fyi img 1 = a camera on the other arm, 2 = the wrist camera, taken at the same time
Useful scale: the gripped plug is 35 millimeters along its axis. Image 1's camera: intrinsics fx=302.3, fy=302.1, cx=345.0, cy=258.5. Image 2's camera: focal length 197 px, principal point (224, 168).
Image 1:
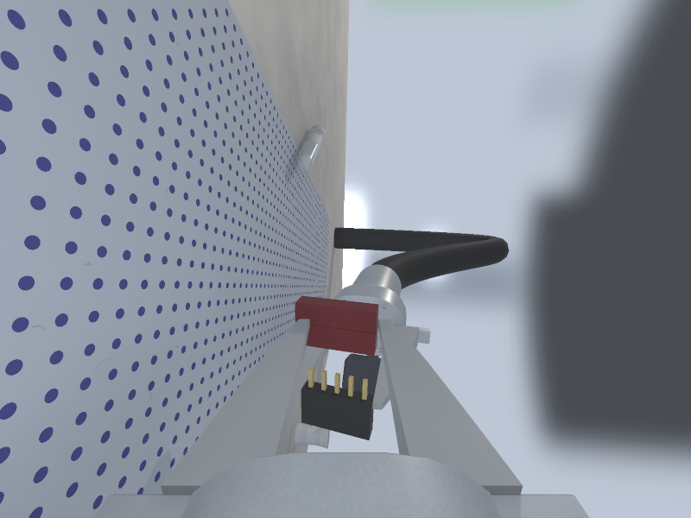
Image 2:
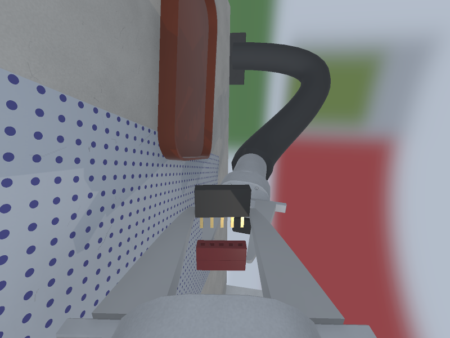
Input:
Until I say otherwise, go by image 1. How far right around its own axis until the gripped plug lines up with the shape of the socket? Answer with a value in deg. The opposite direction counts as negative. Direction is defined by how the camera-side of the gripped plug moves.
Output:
4

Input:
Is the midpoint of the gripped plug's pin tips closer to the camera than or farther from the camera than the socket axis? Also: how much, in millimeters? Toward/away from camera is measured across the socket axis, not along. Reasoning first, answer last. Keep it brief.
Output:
Leading end at (337, 374), socket at (336, 345)
Gap along the axis ≈ 20.2 mm
Pushed straight in, it lands at (338, 341)
Its miss has a component of 3.8 px farther from the camera
Scale that way ≈ 0.96 px/mm
Offset = 3.8 / 0.96 = 4.0 mm
Final answer: Farther, 4.0 mm

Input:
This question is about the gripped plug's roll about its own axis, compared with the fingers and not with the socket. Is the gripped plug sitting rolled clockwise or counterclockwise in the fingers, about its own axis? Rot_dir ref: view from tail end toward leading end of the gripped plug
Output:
Counterclockwise

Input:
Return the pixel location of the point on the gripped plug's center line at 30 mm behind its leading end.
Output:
(336, 419)

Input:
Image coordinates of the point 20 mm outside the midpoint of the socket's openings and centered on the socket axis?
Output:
(335, 378)

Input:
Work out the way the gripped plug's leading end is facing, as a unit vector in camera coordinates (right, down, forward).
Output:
[0.02, -0.97, -0.24]

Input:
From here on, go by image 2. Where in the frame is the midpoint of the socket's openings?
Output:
(221, 244)

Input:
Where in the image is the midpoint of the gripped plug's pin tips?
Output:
(221, 226)

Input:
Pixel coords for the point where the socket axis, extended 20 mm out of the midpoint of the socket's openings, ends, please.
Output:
(221, 223)

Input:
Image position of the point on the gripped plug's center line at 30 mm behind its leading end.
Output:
(222, 192)

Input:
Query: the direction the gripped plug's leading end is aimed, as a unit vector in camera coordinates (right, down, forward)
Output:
[-0.02, 0.94, 0.33]

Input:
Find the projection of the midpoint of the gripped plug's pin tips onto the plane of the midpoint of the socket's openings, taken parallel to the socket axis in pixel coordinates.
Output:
(221, 247)
